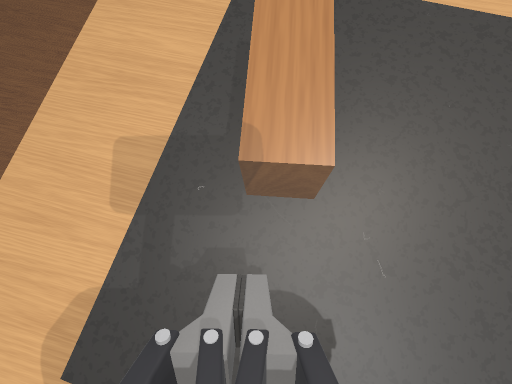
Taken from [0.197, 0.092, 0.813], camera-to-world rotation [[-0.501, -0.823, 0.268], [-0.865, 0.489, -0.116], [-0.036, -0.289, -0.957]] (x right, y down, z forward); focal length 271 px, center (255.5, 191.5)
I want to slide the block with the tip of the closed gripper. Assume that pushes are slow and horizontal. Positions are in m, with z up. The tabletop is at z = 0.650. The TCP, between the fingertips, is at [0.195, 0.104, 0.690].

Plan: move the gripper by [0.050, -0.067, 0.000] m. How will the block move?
It slides, and turns counterclockwise by about 10° (seen from above).

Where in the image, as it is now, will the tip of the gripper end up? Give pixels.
[309, 132]

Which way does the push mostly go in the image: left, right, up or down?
up

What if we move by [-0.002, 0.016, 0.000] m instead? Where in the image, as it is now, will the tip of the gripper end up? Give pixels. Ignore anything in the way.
[212, 316]

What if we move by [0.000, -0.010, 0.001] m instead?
[262, 280]
